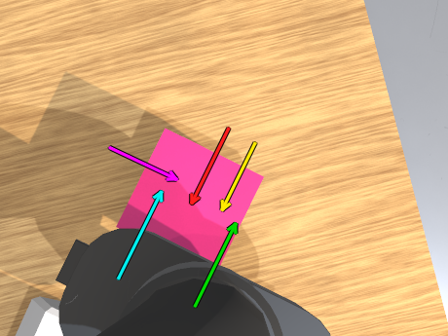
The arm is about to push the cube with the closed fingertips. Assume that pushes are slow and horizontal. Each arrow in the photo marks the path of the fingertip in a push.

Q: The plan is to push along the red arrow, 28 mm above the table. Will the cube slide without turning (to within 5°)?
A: Yes.
